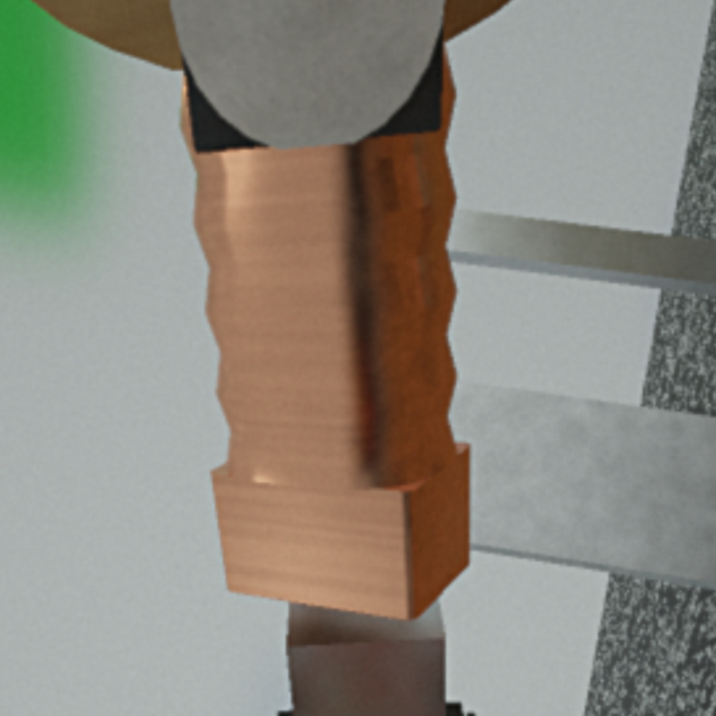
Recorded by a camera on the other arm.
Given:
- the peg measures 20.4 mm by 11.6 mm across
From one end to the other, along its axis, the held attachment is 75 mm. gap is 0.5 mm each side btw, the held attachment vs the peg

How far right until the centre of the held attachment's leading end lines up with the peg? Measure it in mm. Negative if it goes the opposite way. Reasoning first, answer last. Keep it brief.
Leading end at (348, 577), peg at (364, 619)
Gap along the axis ≈ 5.8 mm
Pushed straight on, it lands at (350, 616)
Its miss has a component of 13.3 px left
Scale that way ≈ 7.58 px/mm
Offset = 13.3 / 7.58 = 1.8 mm
Answer: 1.8
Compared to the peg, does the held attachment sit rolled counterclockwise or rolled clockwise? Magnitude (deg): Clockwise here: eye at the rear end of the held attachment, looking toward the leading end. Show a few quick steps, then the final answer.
Across its leading end, its midline runs from (260, 565) to (446, 591)
Matched to the peg, that would run from (244, 585) to (453, 570)
So it's rolled about 28° clockwise
Answer: 28° clockwise
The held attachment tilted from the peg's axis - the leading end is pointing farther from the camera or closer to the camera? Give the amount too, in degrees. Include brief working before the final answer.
Leading end at (348, 577)
30 mm back along its center line: (331, 331)
If it were straight, that would be at (333, 336)
The difference has a component of 5.4 px farther from the camera
At about 2.39 px/mm, that's 5.4 / 2.39 = 2.3 mm
Its rear end leans asin(2.3 / 30) = 4° that way, so its leading end points closer to the camera
Answer: 4° closer
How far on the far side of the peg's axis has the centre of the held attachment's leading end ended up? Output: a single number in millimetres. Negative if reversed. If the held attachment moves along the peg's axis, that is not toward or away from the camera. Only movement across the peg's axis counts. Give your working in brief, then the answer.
Leading end at (348, 577), peg at (364, 619)
Gap along the axis ≈ 5.8 mm
Pushed straight on, it lands at (350, 616)
Its miss has a component of 3.1 px farther from the camera
Scale that way ≈ 3.85 px/mm
Offset = 3.1 / 3.85 = 0.8 mm
Answer: 0.8
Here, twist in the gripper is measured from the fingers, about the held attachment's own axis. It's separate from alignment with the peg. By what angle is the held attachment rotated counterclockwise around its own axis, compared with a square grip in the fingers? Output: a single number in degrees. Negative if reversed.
-28
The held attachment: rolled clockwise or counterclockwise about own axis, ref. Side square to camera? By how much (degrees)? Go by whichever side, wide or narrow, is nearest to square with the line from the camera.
29° clockwise
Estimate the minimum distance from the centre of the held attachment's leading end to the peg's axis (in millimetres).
1.9
